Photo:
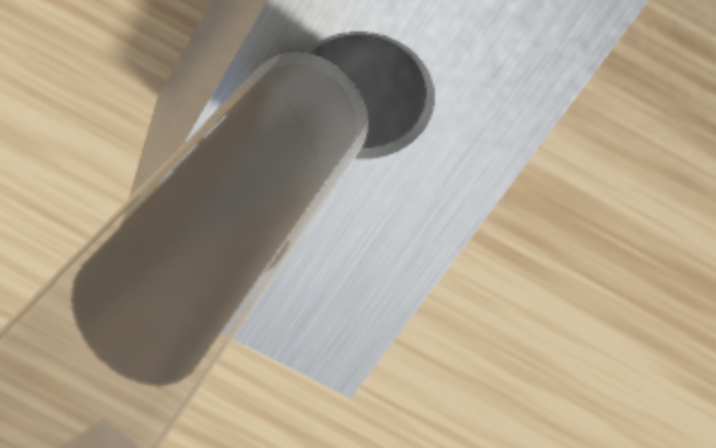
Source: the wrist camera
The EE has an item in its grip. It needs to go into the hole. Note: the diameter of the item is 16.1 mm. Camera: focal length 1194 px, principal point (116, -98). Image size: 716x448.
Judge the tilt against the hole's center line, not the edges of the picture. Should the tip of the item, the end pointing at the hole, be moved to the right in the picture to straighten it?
No
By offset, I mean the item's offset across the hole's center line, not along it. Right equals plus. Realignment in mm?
6.5 mm
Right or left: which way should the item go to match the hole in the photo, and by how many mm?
Right, 6.5 mm
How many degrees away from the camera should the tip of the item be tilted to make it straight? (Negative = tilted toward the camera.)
-6°
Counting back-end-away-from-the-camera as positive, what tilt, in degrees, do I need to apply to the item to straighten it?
6 degrees
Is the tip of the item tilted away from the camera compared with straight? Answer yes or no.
yes
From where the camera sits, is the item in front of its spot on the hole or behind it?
behind
